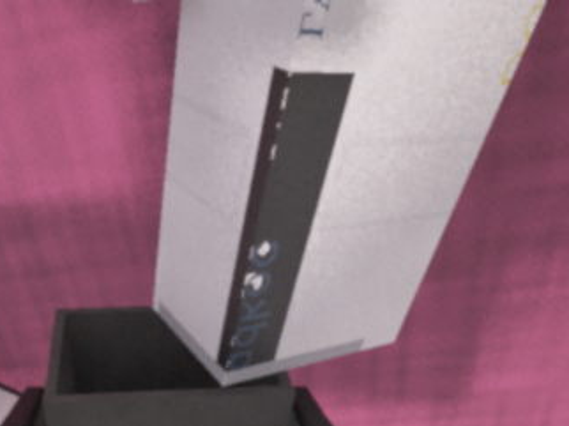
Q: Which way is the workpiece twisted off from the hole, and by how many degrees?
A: Counterclockwise, 23°

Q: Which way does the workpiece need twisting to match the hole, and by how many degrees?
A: Clockwise, 23°

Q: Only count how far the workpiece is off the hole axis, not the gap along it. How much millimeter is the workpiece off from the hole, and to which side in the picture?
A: 20 mm to the right

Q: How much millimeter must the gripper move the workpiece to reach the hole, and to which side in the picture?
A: 20 mm to the left

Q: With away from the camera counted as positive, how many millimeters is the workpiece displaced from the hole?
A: 4 mm

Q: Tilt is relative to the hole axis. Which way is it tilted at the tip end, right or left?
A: left
